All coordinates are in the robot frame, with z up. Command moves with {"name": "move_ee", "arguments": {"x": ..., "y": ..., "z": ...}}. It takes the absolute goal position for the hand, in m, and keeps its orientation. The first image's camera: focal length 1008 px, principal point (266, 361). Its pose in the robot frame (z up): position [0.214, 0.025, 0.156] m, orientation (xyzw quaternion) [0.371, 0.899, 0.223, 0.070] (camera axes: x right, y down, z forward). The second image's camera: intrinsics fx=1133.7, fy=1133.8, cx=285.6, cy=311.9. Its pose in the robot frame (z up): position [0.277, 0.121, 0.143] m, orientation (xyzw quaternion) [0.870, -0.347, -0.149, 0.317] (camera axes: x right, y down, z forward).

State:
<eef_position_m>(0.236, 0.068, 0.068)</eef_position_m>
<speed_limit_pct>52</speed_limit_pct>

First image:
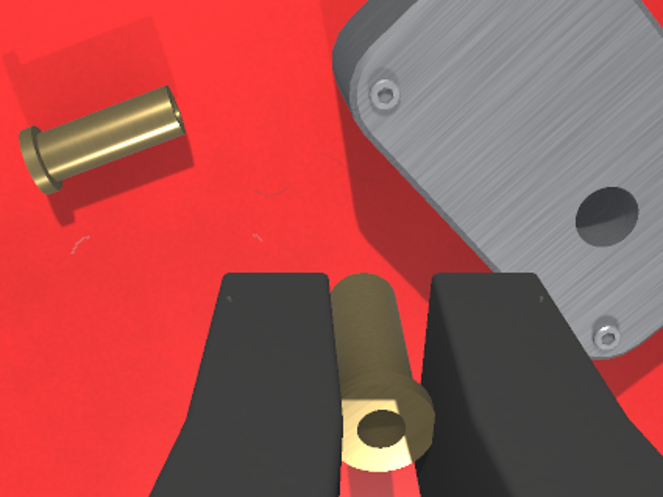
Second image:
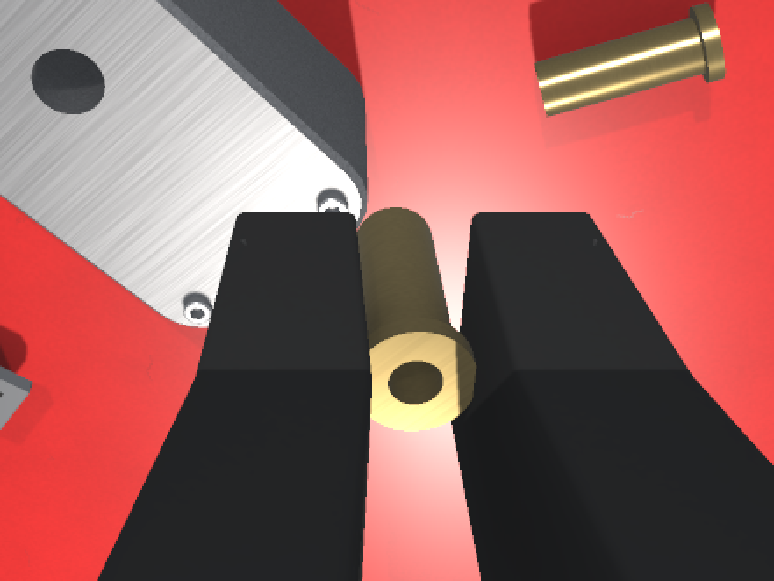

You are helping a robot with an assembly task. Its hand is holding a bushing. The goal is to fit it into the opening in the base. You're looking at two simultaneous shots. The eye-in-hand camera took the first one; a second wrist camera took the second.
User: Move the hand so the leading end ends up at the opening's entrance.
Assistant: {"name": "move_ee", "arguments": {"x": 0.209, "y": 0.094, "z": 0.039}}
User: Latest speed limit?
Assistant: 52%
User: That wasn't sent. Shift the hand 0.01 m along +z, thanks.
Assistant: {"name": "move_ee", "arguments": {"x": 0.236, "y": 0.068, "z": 0.078}}
